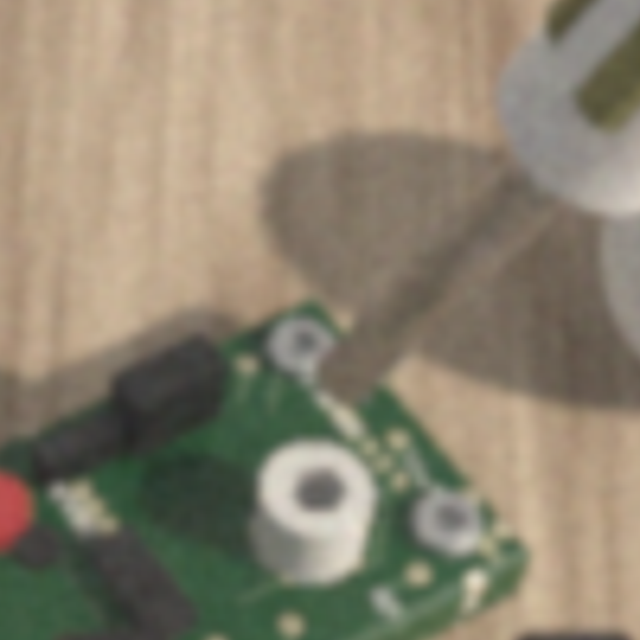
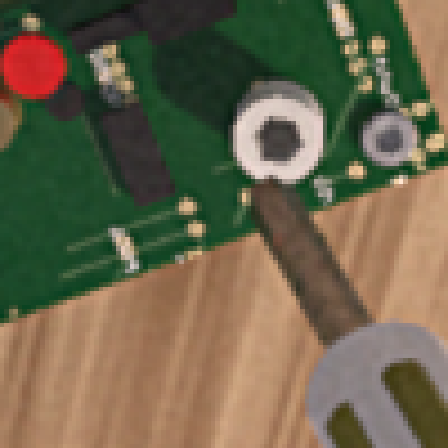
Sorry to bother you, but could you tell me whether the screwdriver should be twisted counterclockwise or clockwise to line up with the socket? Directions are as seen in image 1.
Counterclockwise

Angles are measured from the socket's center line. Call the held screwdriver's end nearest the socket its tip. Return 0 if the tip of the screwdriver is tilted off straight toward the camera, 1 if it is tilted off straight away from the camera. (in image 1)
1

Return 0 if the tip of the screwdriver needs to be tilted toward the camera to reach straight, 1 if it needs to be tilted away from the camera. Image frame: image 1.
0

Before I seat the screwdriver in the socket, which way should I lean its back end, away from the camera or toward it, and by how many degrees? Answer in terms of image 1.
Away from the camera, by 3 degrees.

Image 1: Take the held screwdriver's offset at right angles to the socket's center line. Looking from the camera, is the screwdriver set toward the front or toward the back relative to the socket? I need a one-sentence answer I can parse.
It is set toward the front.

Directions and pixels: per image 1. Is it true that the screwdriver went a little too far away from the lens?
No

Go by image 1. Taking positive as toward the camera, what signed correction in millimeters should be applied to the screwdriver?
-1.4 mm

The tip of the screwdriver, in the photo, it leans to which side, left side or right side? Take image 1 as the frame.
left

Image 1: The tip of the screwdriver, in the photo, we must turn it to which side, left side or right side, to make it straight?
right

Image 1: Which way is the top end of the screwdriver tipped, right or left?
It's tipped right.
